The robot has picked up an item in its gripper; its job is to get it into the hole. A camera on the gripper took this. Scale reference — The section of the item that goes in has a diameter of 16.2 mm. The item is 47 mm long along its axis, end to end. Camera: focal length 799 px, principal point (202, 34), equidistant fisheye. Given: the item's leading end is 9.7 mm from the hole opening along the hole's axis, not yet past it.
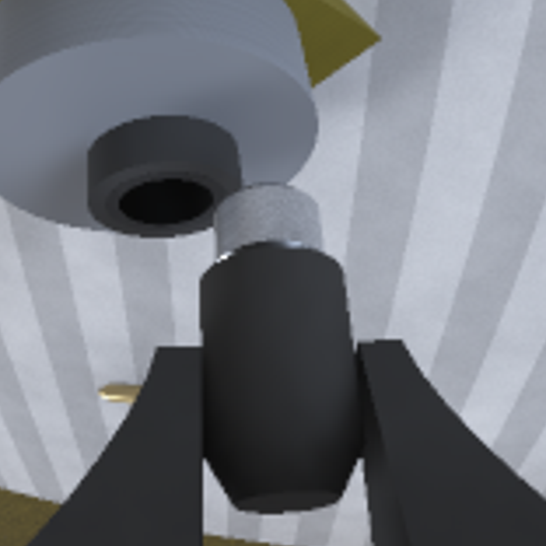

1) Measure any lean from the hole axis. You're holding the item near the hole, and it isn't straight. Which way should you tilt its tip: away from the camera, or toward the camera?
toward
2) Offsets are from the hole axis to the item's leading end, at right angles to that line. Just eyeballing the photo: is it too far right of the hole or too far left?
It's too far right.
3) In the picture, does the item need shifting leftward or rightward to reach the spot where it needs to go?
It needs shifting leftward.
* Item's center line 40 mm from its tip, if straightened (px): (304, 457)
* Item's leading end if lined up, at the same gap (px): (170, 252)
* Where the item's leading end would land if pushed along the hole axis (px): (257, 150)
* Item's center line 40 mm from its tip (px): (284, 454)
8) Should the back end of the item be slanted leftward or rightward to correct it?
It should be slanted rightward.
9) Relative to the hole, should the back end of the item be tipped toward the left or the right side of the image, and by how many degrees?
Toward the right side, 4 degrees
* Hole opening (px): (166, 202)
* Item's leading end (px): (265, 202)
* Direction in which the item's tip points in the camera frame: [-0.02, -0.70, 0.72]
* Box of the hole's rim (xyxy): [118, 178, 213, 224]
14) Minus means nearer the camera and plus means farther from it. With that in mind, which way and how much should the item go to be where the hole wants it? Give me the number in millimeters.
+13.7 mm
